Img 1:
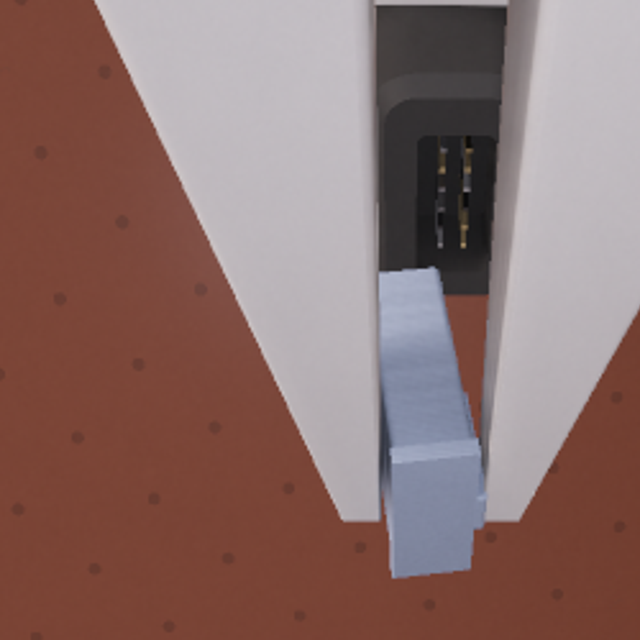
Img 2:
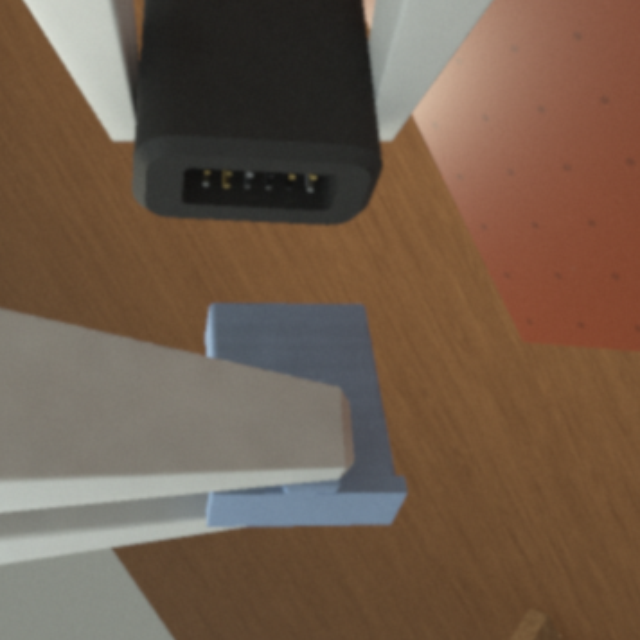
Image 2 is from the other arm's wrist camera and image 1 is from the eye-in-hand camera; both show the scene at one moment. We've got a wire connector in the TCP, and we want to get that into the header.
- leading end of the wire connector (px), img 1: (400, 332)
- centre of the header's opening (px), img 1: (454, 208)
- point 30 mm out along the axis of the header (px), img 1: (460, 397)
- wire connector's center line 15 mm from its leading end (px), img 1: (418, 434)
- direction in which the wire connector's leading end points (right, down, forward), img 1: [-0.14, -0.85, 0.51]
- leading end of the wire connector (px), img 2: (284, 320)
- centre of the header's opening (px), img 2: (259, 190)
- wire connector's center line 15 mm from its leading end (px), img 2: (295, 420)
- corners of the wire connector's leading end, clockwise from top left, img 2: (210, 301), (366, 302), (354, 337), (205, 336)
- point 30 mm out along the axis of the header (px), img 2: (264, 393)
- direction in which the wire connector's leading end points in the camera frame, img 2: [-0.05, -0.74, 0.68]
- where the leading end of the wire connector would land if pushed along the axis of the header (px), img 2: (280, 216)
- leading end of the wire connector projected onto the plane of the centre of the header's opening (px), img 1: (400, 231)
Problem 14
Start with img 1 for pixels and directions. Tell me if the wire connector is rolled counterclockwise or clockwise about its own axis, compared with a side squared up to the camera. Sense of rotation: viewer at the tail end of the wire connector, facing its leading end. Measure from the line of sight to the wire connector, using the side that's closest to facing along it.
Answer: clockwise
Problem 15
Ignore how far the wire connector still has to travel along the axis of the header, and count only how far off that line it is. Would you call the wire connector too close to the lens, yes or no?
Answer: No
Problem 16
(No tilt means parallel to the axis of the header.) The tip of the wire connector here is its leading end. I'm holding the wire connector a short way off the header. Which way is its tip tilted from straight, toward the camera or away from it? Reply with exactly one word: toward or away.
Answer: toward
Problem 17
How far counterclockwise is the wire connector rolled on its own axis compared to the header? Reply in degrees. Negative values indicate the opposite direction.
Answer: 0
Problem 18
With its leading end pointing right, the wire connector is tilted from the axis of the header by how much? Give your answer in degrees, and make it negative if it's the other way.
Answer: -8
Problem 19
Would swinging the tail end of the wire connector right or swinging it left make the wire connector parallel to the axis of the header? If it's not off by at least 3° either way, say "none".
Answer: left
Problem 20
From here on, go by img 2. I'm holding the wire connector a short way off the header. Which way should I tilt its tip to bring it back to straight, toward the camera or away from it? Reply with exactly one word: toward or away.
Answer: toward
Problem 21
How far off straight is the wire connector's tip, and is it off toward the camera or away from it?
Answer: 7°, away from the camera
